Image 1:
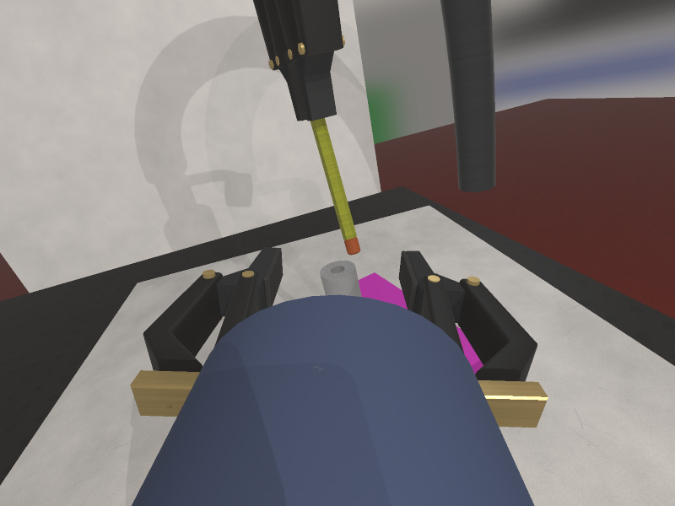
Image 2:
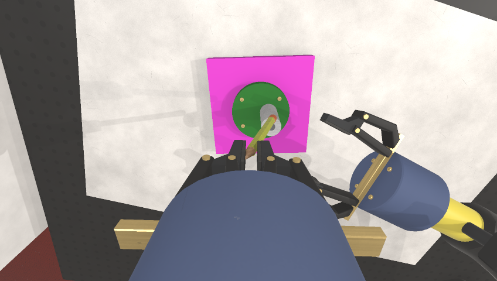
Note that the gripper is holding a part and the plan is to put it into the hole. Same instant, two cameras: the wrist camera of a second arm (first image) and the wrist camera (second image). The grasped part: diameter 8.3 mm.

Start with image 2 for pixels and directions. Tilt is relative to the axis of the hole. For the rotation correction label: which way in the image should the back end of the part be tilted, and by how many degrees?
Right, 14°
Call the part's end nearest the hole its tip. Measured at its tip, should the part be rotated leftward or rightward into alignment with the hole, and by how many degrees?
Leftward, 14°
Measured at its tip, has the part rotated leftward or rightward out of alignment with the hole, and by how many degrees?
Rightward, 14°
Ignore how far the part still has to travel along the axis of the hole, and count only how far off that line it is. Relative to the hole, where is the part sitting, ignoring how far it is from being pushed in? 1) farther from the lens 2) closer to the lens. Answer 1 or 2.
2
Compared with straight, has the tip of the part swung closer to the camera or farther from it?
farther
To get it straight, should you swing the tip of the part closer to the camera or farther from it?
closer
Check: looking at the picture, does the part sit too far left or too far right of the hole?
Too far right
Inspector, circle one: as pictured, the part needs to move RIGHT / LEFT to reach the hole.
Left
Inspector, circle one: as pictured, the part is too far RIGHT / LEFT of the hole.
Right
